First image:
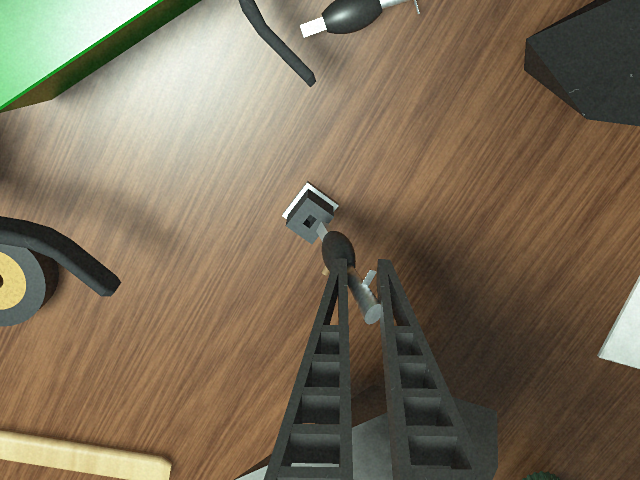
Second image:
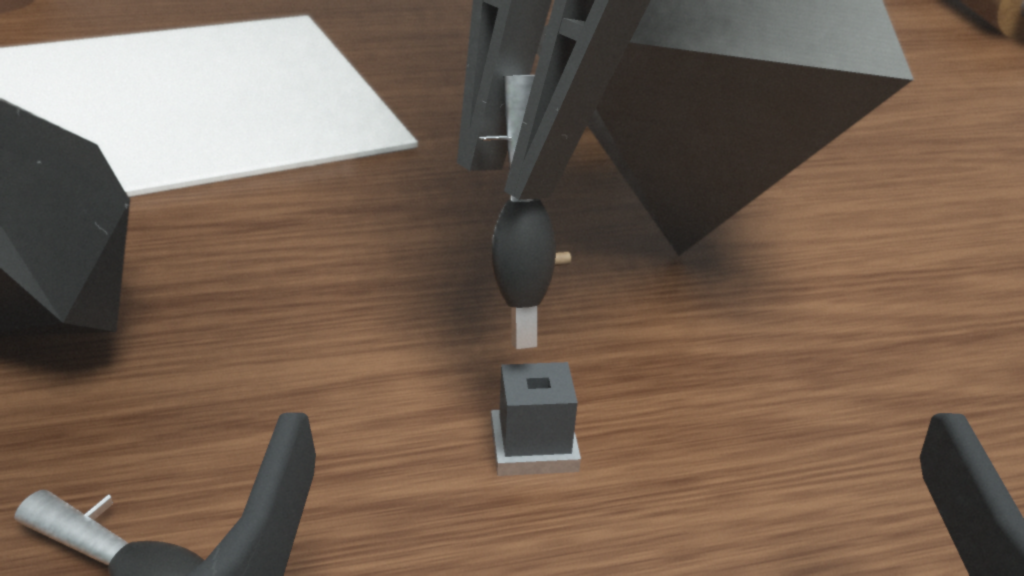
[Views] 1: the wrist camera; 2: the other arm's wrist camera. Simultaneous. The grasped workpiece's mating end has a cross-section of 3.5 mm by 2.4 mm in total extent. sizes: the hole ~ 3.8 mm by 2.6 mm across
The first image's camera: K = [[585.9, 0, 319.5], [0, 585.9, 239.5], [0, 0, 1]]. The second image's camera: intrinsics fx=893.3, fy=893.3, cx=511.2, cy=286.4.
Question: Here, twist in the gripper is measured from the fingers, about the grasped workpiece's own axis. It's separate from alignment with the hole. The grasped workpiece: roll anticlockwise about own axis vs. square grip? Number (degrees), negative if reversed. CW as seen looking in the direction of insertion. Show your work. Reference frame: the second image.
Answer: Across its tip, its midline runs from (514, 347) to (534, 344)
Square in the fingers, that would run from (516, 348) to (531, 343)
So it's rolled about 26° clockwise
Answer: -26
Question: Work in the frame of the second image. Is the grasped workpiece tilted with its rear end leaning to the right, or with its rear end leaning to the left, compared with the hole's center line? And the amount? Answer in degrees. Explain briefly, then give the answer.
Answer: Tip at (524, 345)
30 mm back along its center line: (523, 158)
If it were straight, that would be at (534, 180)
The difference has a component of 13.6 px to the left
At about 6.79 px/mm, that's 13.6 / 6.79 = 2.0 mm
Its rear end leans asin(2.0 / 30) = 4° that way, so its tip points to the right
Answer: left, 4°
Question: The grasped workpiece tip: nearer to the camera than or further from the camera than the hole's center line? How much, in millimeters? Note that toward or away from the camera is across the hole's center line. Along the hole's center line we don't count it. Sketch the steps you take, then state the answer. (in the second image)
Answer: The second image: tip at (524, 345), hole at (538, 383)
The first image: tip at (321, 227), hole at (309, 221)
Let g be the gap along the axis, d the offset away from the second image's camera, and s the offset to the right in the second image
s ≈ -2.7 mm
In the second image it looks 5.8 mm out along the axis: 0.76 g + 0.65 d + 0.01 s = 5.8
In the first image it looks 3.7 mm across the axis (right is positive): 0.72 d - 0.69 s = 3.7
Solving: g = 5.5 mm, d = 2.6 mm
Answer: further, 2.6 mm
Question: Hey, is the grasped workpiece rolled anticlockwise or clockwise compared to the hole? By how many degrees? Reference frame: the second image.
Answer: anticlockwise, 12°
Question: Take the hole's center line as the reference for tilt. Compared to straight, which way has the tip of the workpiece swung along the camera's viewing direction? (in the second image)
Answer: Toward the camera
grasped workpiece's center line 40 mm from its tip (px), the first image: (370, 308)
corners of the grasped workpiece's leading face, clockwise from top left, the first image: (321, 221), (327, 223), (322, 232), (316, 230)
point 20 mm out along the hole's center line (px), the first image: (308, 243)
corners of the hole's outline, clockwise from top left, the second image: (526, 378), (548, 377), (551, 388), (528, 389)
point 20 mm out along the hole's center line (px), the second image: (546, 281)
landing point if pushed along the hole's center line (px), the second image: (522, 372)
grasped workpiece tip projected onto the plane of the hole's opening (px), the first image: (321, 221)
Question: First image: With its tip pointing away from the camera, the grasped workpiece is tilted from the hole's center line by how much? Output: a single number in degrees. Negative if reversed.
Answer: -12
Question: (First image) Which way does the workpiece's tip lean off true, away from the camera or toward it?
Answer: Toward
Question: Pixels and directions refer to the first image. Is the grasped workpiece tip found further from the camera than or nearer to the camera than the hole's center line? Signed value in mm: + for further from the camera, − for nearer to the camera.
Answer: -0.1
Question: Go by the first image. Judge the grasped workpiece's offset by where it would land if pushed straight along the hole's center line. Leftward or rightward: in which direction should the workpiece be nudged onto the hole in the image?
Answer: Leftward
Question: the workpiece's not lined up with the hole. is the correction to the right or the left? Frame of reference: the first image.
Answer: to the left
